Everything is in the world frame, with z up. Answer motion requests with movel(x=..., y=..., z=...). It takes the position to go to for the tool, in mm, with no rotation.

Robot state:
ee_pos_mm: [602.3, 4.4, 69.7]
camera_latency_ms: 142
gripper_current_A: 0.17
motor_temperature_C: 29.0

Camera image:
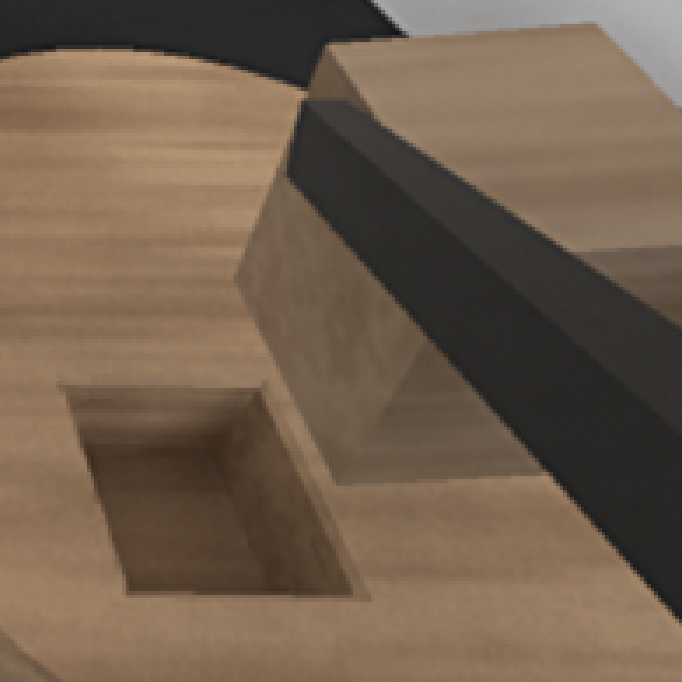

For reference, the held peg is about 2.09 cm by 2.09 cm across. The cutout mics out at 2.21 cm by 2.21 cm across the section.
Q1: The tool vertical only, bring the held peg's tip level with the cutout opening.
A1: movel(x=602.3, y=4.4, z=48.0)
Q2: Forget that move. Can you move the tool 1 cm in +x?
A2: movel(x=612.3, y=4.4, z=69.7)
